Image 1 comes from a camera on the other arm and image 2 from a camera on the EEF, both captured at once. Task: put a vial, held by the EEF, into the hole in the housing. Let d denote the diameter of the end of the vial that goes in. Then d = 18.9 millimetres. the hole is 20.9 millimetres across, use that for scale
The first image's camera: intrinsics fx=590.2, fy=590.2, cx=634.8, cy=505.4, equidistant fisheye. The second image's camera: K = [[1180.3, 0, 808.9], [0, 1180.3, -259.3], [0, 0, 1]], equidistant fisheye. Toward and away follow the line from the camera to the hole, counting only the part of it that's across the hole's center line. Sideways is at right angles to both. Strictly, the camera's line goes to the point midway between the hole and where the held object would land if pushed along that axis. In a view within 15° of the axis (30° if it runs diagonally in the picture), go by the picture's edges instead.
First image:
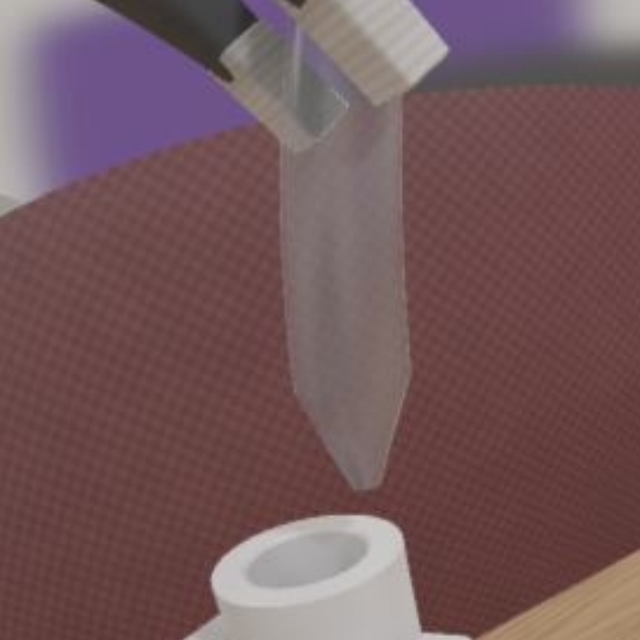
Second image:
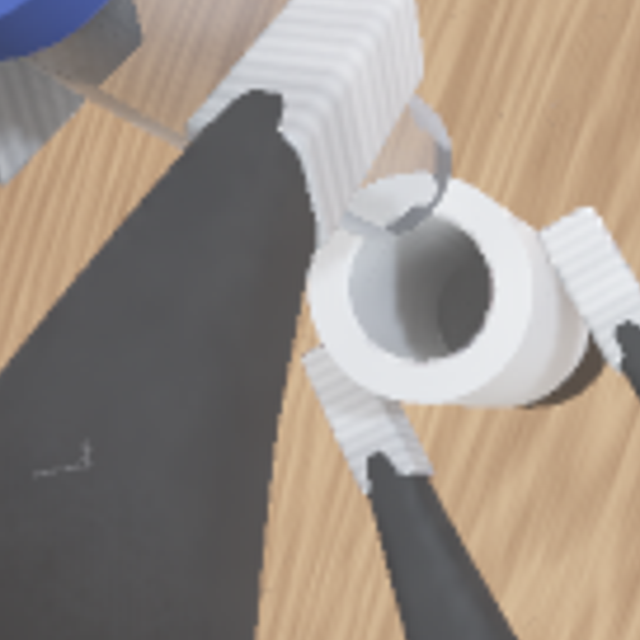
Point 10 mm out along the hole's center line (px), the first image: [292, 495]
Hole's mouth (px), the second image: [417, 286]
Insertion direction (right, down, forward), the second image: [0.00, 0.53, 0.85]
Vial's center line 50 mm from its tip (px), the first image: [340, 170]
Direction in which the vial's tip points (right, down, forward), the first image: [0.01, 0.93, 0.37]
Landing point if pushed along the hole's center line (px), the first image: [374, 530]
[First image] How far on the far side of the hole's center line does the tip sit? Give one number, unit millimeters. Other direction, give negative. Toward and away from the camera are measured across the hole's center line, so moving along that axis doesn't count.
3.6
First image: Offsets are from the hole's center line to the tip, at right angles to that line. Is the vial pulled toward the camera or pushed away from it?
pushed
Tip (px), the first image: [366, 485]
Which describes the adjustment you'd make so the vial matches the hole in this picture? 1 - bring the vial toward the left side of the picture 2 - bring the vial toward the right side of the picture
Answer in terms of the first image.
1
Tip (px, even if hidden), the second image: [420, 188]
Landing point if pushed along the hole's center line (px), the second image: [437, 199]
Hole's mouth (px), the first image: [305, 554]
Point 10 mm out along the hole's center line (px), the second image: [393, 277]
